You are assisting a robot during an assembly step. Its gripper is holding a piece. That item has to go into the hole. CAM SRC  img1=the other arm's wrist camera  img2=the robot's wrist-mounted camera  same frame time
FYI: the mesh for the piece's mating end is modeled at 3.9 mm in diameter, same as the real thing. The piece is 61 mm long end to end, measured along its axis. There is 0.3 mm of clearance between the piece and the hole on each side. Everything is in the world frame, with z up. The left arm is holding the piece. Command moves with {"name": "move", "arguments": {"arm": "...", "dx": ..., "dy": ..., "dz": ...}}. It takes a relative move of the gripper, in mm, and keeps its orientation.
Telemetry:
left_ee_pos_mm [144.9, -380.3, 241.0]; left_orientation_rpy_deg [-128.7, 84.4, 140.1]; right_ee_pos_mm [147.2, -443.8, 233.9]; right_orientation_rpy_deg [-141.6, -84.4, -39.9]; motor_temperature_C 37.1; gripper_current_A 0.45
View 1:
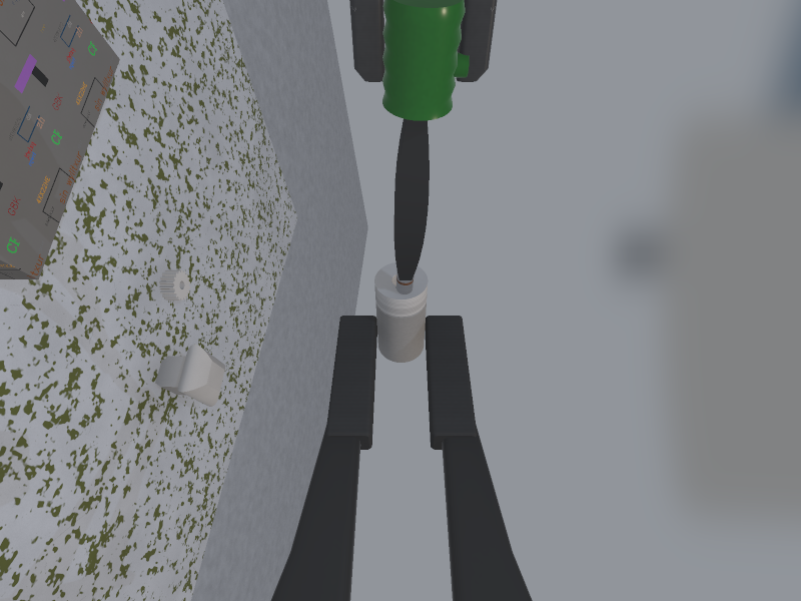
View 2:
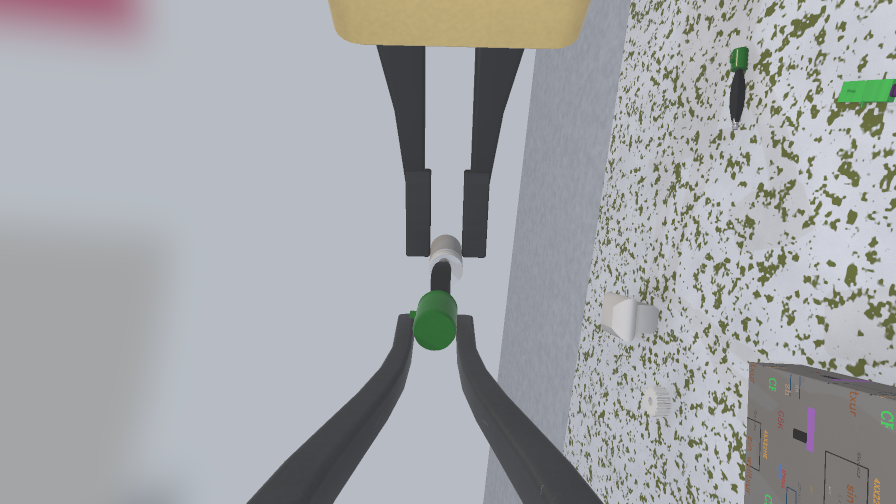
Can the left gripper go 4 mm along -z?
{"name": "move", "arguments": {"arm": "left", "dx": 0.0, "dy": 0.0, "dz": -4.0}}
